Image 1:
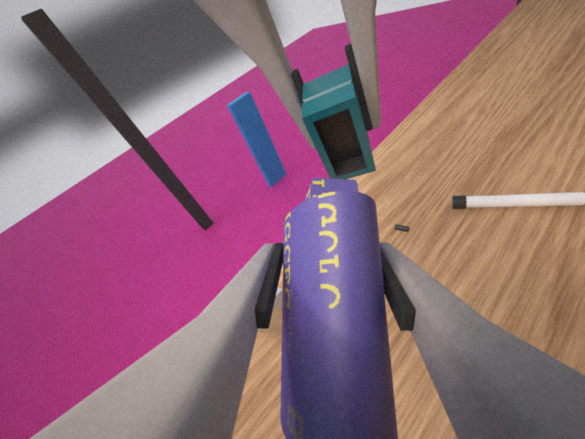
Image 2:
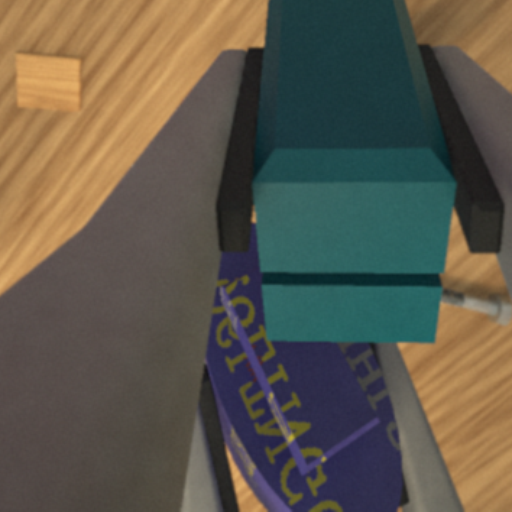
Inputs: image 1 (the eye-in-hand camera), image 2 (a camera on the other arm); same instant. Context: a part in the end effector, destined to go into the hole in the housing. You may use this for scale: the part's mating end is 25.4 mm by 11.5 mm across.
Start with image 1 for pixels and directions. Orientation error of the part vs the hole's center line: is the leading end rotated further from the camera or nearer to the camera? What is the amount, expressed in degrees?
nearer, 20°
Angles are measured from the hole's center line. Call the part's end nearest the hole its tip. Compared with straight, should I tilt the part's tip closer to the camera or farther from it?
Farther from the camera.
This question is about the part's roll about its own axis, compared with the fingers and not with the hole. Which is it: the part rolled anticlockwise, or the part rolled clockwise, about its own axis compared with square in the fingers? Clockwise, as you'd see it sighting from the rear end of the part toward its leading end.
clockwise
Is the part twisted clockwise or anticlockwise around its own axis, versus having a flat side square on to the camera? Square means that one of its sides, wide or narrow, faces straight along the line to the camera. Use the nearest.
clockwise
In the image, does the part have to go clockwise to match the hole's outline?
No.
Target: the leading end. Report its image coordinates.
[324, 196]
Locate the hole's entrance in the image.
[342, 146]
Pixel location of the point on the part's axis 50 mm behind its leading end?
[330, 390]
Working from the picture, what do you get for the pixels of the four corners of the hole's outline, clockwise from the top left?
[312, 122], [348, 108], [367, 167], [336, 176]
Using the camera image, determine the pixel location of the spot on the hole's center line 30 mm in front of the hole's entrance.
[349, 212]
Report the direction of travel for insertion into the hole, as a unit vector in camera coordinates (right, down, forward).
[0.05, -0.79, 0.61]
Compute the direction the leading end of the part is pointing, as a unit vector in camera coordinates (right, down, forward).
[0.01, -0.95, 0.30]
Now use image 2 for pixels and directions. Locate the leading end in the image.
[296, 348]
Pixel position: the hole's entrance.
[341, 219]
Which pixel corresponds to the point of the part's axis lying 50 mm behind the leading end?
[276, 402]
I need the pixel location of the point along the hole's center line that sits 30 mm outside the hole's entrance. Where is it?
[340, 357]
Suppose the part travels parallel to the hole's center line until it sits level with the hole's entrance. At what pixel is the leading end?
[290, 235]
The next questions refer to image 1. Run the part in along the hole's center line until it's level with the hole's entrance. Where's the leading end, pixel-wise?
[322, 147]
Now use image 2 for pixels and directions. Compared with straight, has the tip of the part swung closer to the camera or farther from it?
closer
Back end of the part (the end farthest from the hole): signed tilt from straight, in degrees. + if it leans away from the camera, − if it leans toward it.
19°
